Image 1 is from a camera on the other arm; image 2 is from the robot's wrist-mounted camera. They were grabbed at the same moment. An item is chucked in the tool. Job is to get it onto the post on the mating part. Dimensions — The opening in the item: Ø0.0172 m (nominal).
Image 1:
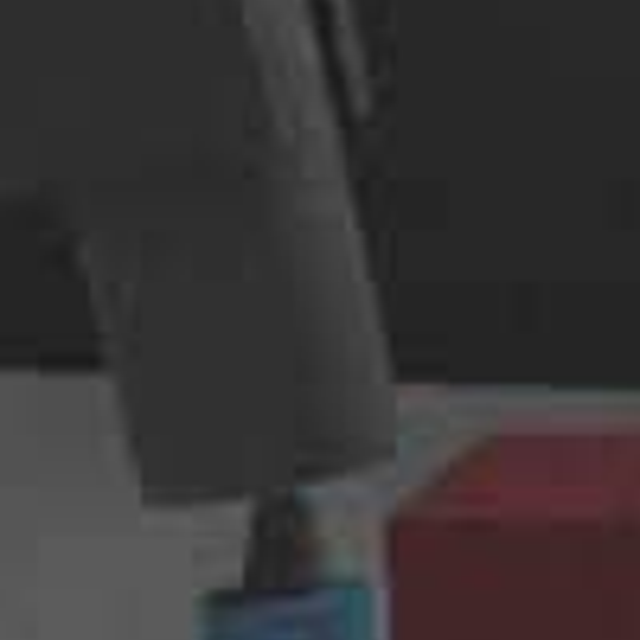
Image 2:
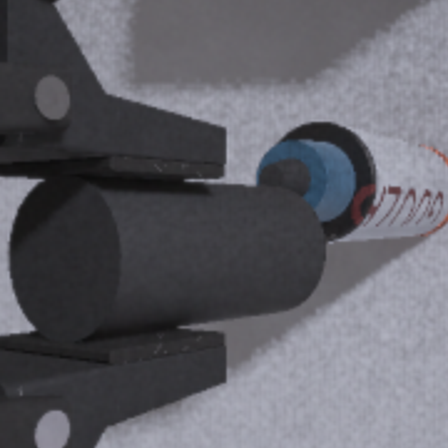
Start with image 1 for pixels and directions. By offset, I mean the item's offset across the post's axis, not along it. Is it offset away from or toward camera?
Toward
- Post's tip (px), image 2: (271, 177)
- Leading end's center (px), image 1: (274, 475)
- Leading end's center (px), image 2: (273, 249)
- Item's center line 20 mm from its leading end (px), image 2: (195, 252)
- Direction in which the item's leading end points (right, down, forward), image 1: [0.20, 0.96, 0.17]
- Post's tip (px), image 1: (282, 494)
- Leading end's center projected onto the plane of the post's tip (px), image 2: (283, 248)
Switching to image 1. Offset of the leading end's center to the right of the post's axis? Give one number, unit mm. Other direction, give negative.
-0.6
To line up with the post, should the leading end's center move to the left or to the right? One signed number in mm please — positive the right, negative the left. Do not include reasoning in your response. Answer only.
0.6
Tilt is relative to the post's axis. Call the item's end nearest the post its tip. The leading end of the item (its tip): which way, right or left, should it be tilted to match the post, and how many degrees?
Left, 10°
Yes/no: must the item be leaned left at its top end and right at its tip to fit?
no
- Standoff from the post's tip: 3.9 mm
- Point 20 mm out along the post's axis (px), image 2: (213, 172)
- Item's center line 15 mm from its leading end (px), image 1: (231, 287)
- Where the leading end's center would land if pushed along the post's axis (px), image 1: (277, 523)
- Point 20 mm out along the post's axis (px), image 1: (269, 251)
